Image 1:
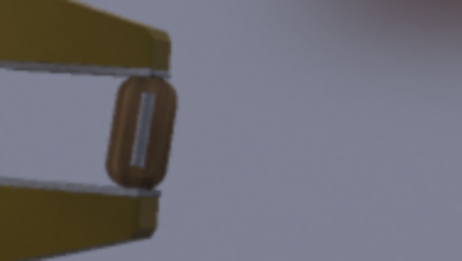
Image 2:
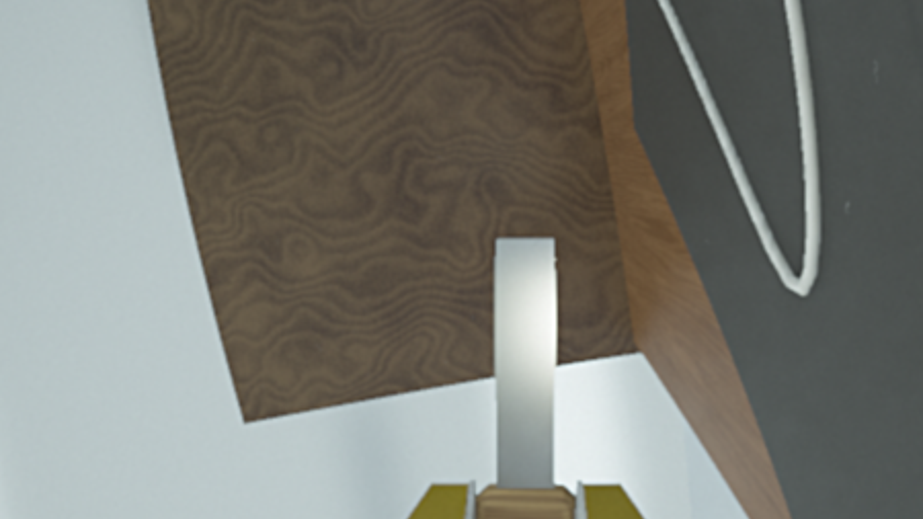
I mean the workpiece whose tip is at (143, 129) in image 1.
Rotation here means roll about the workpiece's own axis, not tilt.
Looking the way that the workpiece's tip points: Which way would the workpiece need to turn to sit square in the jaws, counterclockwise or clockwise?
clockwise
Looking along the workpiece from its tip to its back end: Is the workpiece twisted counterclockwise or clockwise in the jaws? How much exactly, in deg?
clockwise, 5°
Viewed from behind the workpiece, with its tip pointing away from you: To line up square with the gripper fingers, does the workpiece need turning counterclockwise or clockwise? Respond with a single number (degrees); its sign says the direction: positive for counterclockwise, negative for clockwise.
-5
